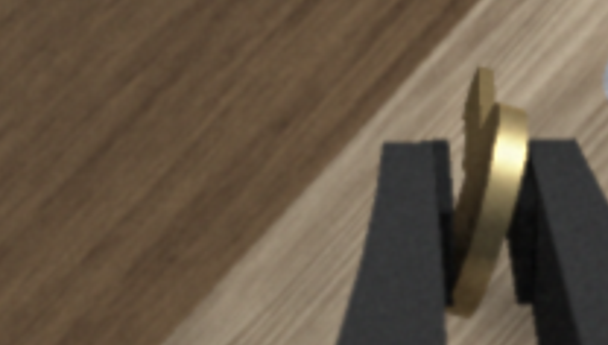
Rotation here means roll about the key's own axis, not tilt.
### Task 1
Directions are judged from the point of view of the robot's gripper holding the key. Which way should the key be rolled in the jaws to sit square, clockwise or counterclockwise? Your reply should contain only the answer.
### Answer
Counterclockwise
